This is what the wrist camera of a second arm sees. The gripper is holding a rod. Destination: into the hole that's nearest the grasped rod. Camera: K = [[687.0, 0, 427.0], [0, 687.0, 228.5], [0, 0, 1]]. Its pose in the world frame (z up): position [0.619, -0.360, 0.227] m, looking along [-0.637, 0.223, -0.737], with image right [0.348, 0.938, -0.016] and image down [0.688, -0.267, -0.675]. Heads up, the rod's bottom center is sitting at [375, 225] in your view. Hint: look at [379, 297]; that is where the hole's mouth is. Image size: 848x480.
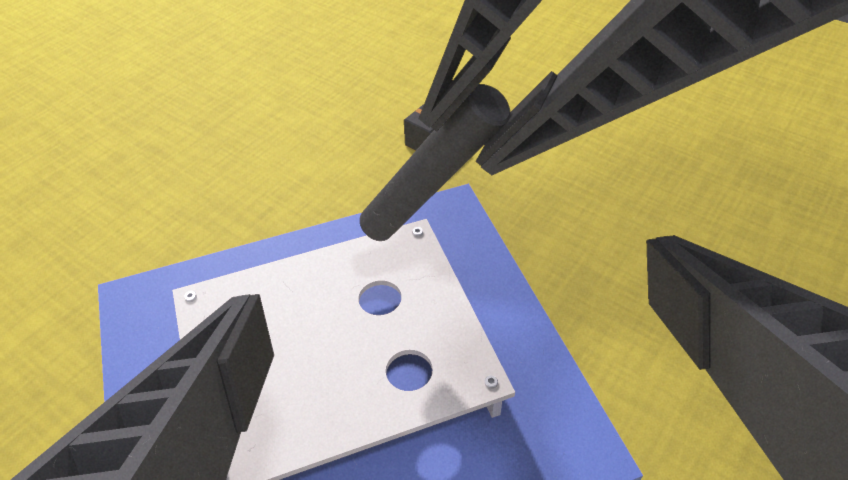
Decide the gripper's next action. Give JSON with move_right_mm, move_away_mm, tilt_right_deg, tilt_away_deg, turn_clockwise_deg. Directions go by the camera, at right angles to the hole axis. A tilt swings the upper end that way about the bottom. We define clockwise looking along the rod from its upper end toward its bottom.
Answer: {"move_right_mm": -1.2, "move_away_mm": -2.2, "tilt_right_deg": -27, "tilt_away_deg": 17, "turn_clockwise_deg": 0}

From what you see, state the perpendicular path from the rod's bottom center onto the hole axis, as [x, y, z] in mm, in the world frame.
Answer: [1.9, -1.7, 0.0]

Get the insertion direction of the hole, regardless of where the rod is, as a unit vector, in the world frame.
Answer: [0.00, 0.00, -1.00]

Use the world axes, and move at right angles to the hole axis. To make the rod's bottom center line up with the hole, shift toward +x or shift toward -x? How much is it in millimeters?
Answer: 2 mm +x

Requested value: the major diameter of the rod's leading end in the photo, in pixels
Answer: 33

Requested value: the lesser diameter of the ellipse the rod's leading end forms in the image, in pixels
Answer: 26

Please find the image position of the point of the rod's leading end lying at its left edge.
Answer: [360, 223]

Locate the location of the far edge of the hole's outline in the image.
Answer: [378, 280]

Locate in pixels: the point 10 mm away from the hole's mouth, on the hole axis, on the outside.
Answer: [377, 279]

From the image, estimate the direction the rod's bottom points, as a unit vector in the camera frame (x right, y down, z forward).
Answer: [-0.47, 0.43, 0.77]

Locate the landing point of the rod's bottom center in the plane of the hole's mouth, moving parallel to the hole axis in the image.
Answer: [383, 291]

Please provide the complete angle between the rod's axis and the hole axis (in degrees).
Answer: 32
